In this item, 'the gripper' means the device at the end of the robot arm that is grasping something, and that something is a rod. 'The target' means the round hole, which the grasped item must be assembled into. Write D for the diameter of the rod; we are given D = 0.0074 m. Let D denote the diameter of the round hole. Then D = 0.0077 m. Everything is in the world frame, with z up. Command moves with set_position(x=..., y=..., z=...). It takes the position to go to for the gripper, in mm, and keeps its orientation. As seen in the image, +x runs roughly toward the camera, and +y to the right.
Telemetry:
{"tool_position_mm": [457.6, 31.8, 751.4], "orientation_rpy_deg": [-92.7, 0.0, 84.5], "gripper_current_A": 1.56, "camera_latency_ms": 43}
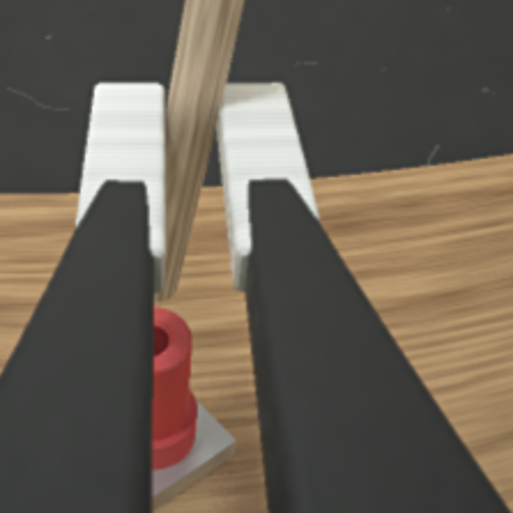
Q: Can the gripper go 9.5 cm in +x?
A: set_position(x=552.6, y=31.8, z=751.4)
